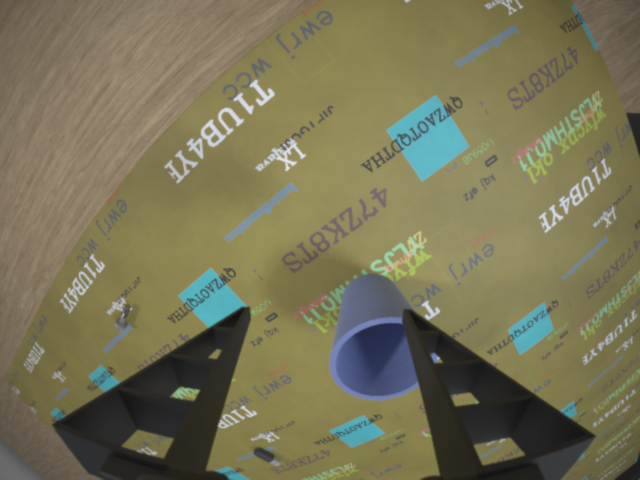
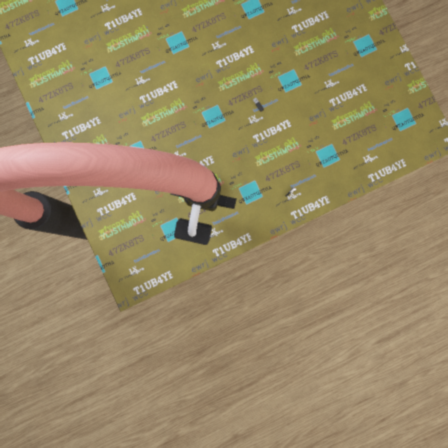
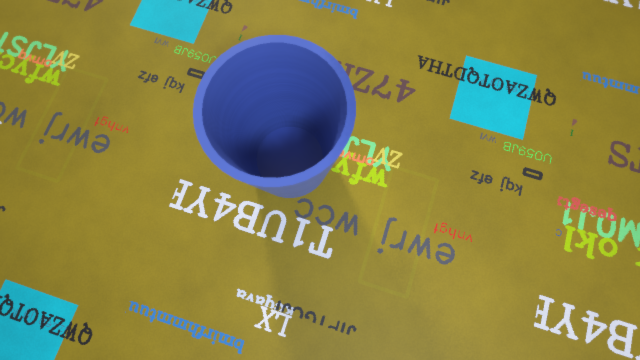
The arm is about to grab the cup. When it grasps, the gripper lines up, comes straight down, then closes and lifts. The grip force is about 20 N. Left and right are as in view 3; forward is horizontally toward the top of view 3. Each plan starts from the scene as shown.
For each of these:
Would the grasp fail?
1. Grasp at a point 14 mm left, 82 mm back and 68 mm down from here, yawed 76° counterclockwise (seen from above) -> Yes.
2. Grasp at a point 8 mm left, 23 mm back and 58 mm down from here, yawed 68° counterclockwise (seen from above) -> Yes.
